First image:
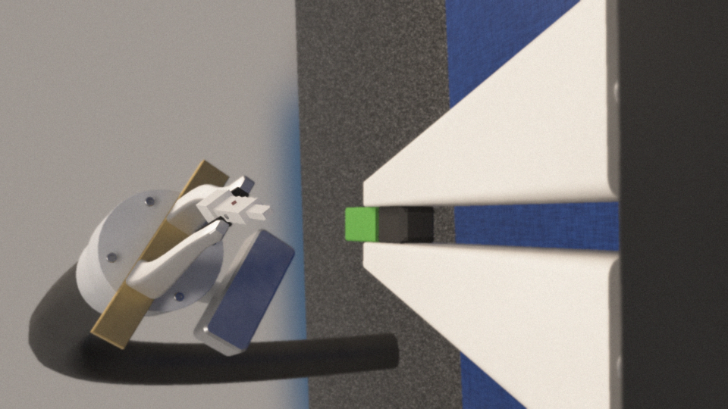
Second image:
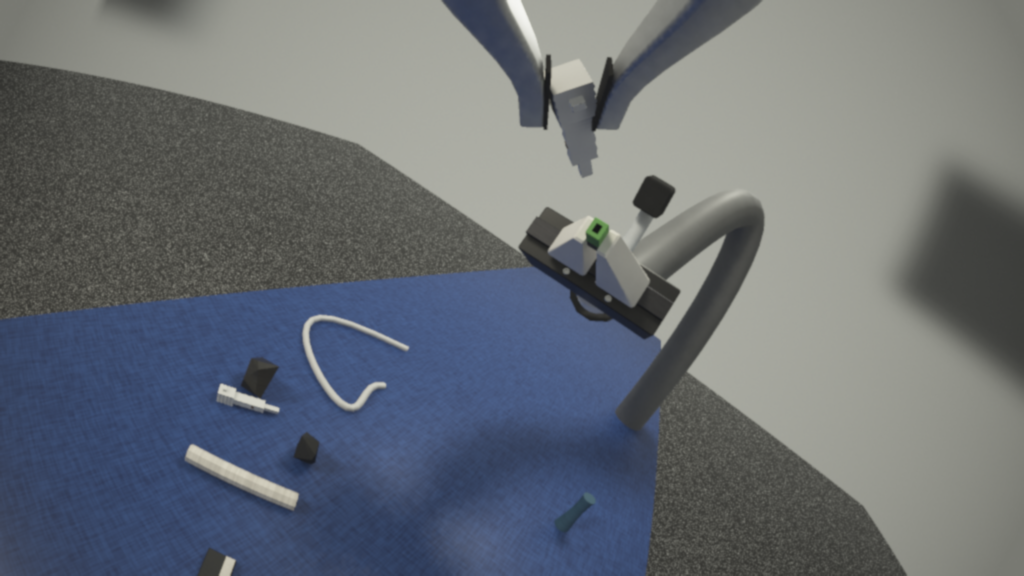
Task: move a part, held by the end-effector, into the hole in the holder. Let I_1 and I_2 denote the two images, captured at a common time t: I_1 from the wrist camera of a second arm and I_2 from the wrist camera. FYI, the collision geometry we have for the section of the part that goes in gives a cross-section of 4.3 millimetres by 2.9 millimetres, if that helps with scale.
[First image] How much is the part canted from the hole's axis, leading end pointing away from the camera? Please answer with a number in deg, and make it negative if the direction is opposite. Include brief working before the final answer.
Leading end at (268, 213)
50 mm back along its center line: (213, 206)
If it were straight, that would be at (216, 214)
The difference has a component of 3.2 px closer to the camera
At about 2.45 px/mm, that's 3.2 / 2.45 = 1.3 mm
Its rear end leans asin(1.3 / 50) = 1° that way, so its leading end points farther from the camera
Final answer: 1
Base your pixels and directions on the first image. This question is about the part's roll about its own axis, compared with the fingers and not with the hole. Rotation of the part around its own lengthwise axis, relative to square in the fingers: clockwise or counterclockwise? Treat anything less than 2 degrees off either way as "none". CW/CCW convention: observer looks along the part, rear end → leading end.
counterclockwise
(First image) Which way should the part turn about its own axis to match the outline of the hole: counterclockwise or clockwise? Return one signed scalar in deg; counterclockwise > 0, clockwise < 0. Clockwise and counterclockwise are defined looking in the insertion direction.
37
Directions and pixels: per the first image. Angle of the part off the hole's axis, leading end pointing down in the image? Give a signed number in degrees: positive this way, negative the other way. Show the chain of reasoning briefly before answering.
Leading end at (268, 213)
50 mm back along its center line: (213, 206)
If it were straight, that would be at (216, 214)
The difference has a component of 7.7 px up in the image
At about 2.51 px/mm, that's 7.7 / 2.51 = 3.1 mm
Its rear end leans asin(3.1 / 50) = 4° that way, so its leading end points down in the image
Final answer: 4
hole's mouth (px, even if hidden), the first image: (361, 224)
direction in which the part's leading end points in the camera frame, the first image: [0.56, 0.04, -0.82]
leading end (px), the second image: (586, 173)
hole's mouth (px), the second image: (597, 228)
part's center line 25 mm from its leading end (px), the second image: (578, 134)
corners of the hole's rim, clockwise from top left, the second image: (596, 222), (602, 226), (597, 234), (591, 230)
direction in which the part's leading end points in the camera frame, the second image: [0.25, 0.23, 0.94]
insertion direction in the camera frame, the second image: [0.21, 0.17, 0.96]
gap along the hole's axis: 57.3 mm
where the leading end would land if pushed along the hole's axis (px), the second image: (591, 225)
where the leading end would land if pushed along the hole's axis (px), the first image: (361, 211)
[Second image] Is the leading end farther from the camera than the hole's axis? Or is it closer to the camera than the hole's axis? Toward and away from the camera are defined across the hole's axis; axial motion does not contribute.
farther
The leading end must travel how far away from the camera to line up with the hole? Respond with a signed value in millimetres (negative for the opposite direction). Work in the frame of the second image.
-1.9
